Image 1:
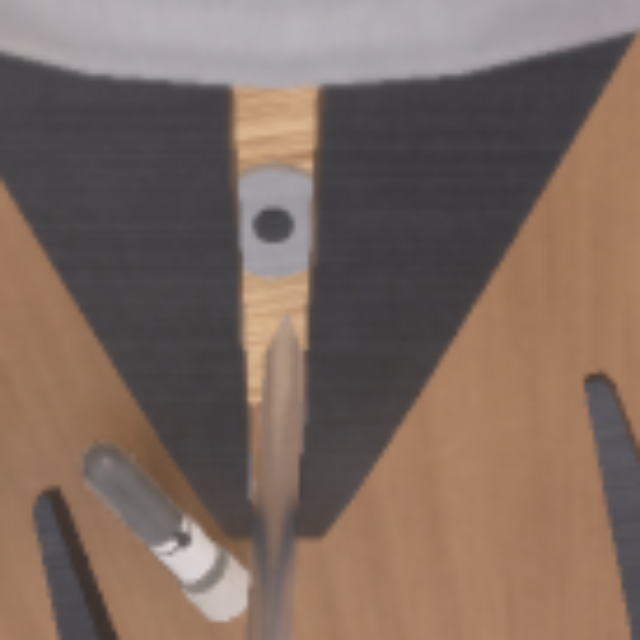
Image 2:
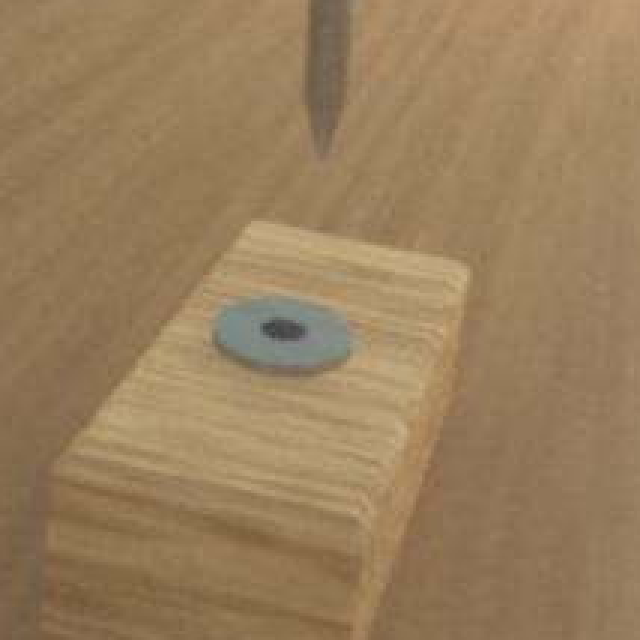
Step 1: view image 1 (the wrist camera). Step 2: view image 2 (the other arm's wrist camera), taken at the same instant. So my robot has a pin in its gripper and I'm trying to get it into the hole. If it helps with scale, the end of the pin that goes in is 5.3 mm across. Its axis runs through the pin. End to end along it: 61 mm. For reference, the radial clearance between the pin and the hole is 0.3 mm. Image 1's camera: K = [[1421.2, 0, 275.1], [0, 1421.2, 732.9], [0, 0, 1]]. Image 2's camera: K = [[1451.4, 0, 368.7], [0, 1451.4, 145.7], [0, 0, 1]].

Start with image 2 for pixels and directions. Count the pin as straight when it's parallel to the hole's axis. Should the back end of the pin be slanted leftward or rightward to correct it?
It should be slanted rightward.

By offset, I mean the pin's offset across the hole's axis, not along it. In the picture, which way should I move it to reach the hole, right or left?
left

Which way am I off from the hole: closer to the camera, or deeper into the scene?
Deeper into the scene.

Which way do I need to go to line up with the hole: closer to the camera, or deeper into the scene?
Closer to the camera.
